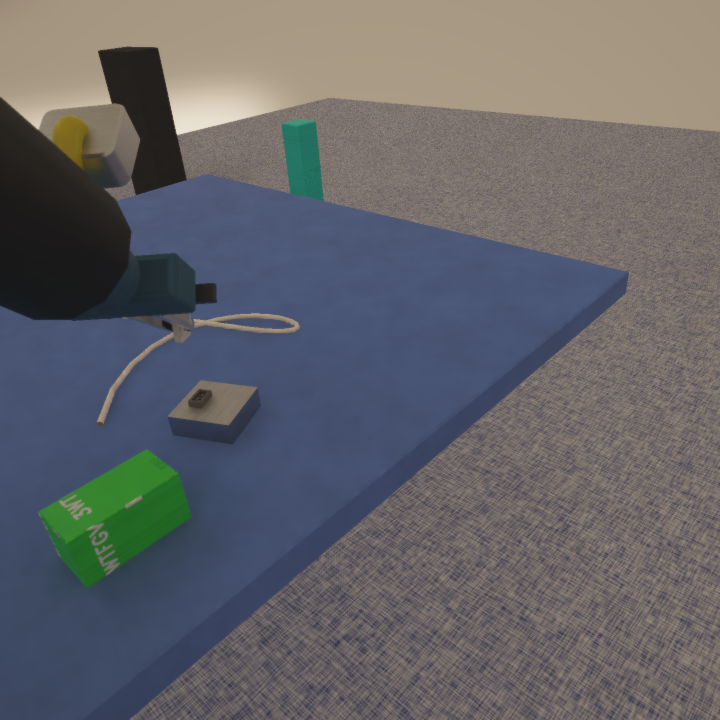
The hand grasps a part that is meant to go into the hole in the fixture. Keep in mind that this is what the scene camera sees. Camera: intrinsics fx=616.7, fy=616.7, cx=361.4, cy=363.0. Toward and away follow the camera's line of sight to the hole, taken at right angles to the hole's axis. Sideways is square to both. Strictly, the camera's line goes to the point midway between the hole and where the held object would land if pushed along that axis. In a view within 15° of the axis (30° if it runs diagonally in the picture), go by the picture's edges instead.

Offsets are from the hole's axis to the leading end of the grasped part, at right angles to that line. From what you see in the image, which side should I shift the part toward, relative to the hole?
The right
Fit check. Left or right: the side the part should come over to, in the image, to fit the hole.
Right
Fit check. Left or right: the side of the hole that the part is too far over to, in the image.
Left
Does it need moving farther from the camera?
Yes.
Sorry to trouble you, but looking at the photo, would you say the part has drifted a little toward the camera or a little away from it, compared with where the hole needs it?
toward
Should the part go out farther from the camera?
Yes
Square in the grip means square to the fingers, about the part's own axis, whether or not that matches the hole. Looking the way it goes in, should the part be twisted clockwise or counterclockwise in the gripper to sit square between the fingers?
It should be twisted counterclockwise in the gripper.
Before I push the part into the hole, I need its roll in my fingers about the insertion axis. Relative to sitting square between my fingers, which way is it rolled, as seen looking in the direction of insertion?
Clockwise
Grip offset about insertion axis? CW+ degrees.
+16.6°
